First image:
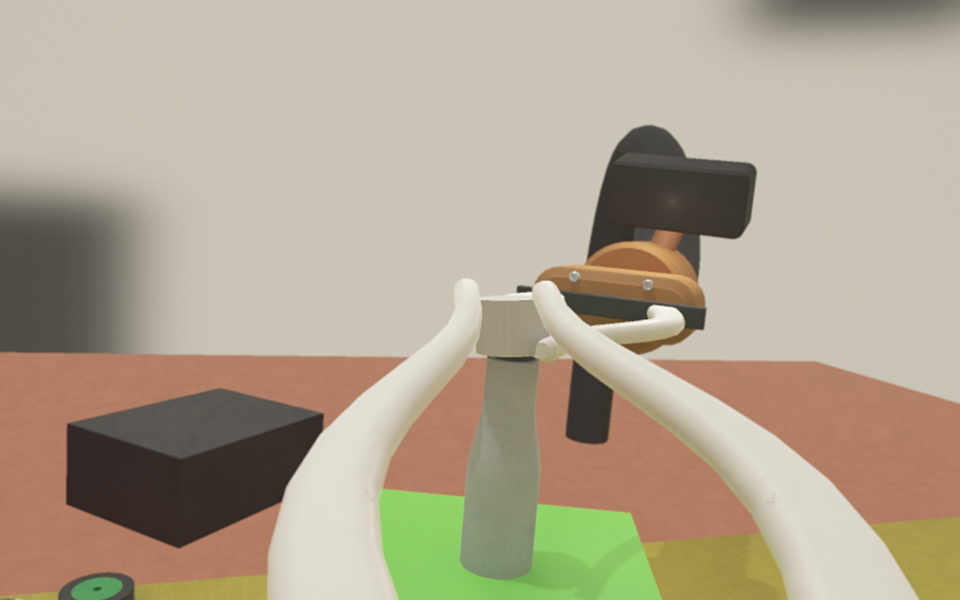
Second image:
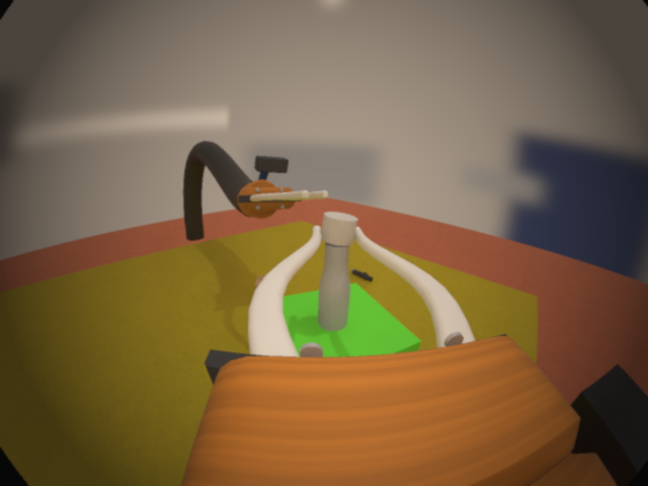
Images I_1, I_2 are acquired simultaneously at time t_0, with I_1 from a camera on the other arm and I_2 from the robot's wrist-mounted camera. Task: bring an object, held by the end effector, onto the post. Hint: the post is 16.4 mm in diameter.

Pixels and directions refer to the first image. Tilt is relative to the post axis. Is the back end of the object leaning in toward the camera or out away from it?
away
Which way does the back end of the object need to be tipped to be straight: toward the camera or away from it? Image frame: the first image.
The back end needs to be tipped toward the camera.
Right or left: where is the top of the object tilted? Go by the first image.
left
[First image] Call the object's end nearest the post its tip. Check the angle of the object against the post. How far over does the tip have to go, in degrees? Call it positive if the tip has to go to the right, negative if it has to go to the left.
-6°
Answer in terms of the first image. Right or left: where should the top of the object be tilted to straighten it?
right
